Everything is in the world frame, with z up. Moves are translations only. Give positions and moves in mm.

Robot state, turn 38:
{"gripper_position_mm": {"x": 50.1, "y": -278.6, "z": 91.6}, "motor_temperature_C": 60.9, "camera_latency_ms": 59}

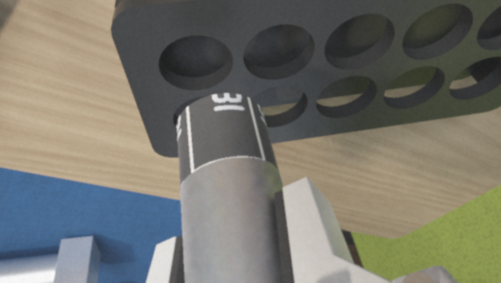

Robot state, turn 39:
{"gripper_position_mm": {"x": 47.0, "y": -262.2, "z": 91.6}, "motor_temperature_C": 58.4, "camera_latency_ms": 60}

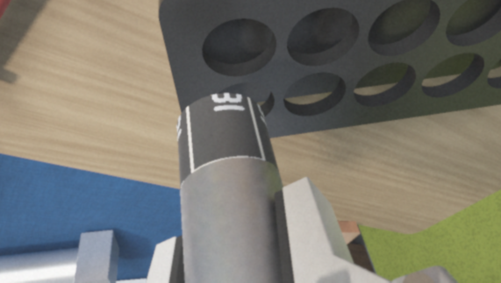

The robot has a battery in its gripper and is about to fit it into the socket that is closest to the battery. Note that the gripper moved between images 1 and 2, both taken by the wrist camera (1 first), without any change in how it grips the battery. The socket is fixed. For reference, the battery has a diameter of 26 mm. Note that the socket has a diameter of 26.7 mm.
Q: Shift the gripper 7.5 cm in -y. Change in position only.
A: {"x": 0.0, "y": -75.0, "z": 0.0}
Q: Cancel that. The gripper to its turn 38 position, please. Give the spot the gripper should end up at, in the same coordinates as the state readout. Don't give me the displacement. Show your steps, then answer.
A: Now at {"x": 47.0, "y": -262.2, "z": 91.6}
Move by {"x": 3.1, "y": -16.4, "z": 0.0}
x: 47.0 + 3.1 = 50.1
y: -262.2 - 16.4 = -278.6
z: 91.6 + 0.0 = 91.6
Answer: {"x": 50.1, "y": -278.6, "z": 91.6}
